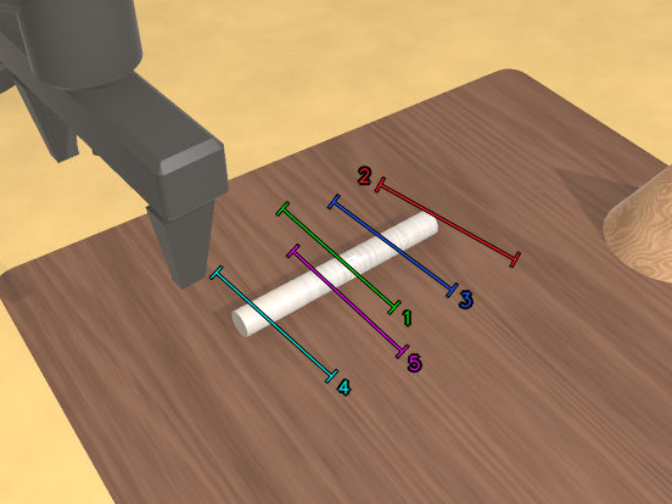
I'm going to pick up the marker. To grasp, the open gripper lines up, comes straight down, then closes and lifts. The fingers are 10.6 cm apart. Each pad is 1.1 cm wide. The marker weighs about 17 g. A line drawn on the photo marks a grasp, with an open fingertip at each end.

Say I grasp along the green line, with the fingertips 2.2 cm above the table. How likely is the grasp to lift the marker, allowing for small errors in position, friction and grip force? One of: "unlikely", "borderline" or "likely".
unlikely
